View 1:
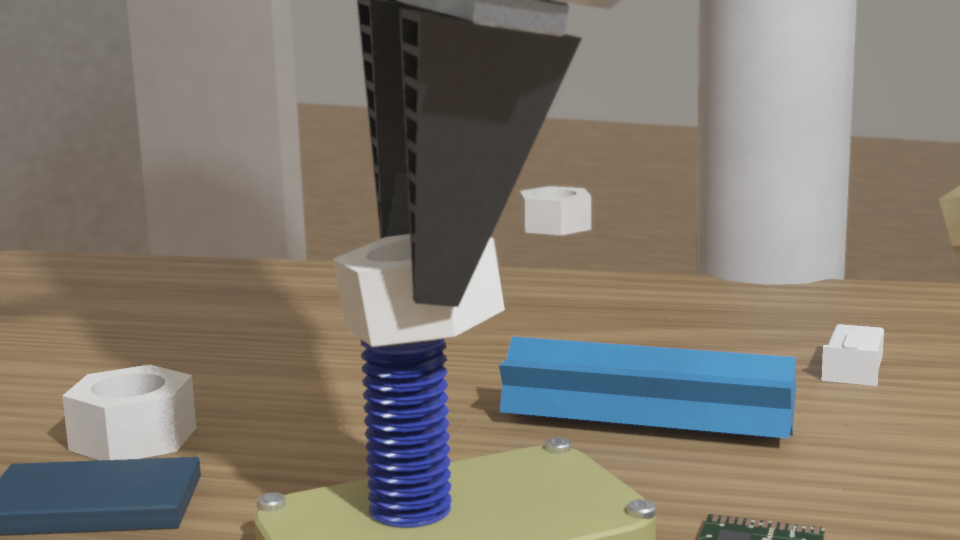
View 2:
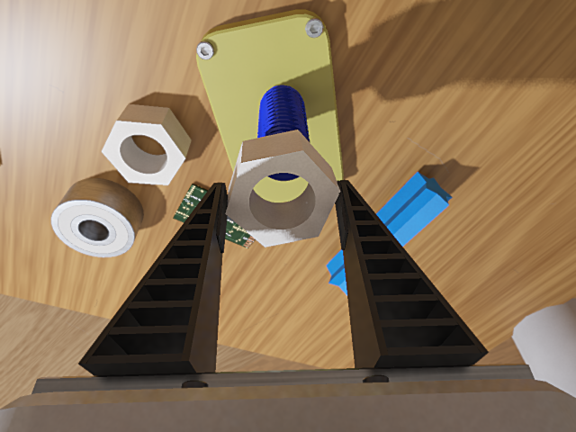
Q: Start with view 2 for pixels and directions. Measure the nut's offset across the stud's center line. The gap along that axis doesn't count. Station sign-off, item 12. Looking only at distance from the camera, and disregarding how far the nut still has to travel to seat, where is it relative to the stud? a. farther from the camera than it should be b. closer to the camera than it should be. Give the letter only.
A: a
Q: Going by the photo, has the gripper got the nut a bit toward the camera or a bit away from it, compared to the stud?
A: A bit away from the camera, 4.8 mm.
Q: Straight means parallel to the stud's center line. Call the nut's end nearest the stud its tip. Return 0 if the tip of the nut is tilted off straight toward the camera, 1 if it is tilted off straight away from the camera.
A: 1
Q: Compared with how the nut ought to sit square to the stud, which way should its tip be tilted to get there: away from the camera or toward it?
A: Toward it
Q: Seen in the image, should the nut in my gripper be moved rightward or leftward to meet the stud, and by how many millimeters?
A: Rightward, 1.7 mm
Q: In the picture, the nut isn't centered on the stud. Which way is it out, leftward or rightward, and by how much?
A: Leftward, 1.7 mm
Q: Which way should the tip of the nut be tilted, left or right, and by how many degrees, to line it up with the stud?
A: Right, 2.5 degrees
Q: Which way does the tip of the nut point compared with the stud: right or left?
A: Left
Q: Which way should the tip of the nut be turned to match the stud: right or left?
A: Right
